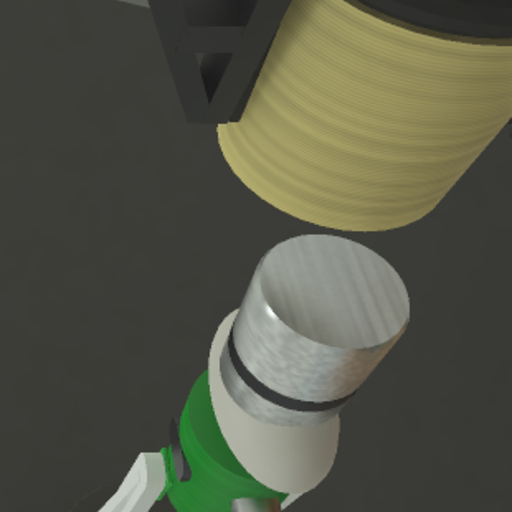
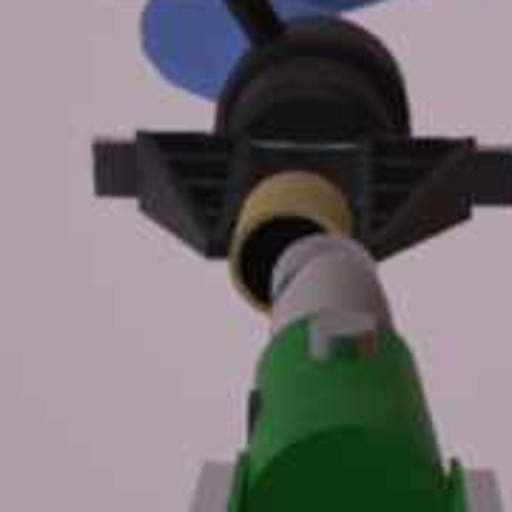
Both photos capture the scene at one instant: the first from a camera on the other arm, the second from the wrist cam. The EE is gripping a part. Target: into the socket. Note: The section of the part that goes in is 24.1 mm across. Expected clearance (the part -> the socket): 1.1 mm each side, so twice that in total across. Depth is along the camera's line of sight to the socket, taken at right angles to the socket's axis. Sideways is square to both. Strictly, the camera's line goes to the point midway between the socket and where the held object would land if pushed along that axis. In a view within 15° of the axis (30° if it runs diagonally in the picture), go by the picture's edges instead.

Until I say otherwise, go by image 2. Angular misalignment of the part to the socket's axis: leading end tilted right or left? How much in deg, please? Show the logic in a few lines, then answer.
Leading end at (325, 283)
50 mm back along its center line: (336, 386)
If it were straight, that would be at (316, 396)
The difference has a component of 18.4 px right
At about 5.6 px/mm, that's 18.4 / 5.6 = 3.3 mm
Its back end leans asin(3.3 / 50) = 4° that way, so its leading end points left
So: 4° left
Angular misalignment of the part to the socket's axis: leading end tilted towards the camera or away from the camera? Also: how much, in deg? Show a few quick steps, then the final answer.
If it were straight, the part would be seen about 24° from end-on
It's seen about 21° from end-on
Its back end leans 24 - 21 = 3° towards the camera, so its leading end points away from the camera
So: 3° away
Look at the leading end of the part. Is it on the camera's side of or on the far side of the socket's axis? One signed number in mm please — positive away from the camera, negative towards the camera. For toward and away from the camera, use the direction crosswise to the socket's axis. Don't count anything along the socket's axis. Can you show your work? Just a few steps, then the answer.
Image 2: leading end at (325, 283), socket at (290, 264)
Image 1: leading end at (332, 288), socket at (329, 143)
Let g be the gap along the axis, d the offset away from image 2's camera, and s the offset to the right in image 2
s ≈ 8.9 mm
In image 2 it looks 2.9 mm out along the axis: 0.39 g + 0.92 d - 0.04 s = 2.9
In image 1 it looks 20.4 mm out along the axis: 0.77 g - 0.48 d - 0.42 s = 20.4
Solving: g = 26.5 mm, d = -7.7 mm
So: -7.7
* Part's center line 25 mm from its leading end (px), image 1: (289, 361)
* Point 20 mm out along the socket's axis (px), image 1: (278, 231)
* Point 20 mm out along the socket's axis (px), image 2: (284, 297)
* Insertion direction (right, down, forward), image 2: [0.02, -0.30, 0.95]
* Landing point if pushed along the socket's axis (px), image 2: (329, 240)
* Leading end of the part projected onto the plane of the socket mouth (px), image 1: (417, 179)
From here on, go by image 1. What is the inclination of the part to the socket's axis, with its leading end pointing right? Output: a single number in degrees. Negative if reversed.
-5
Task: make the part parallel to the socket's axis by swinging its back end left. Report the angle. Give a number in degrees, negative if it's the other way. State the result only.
5
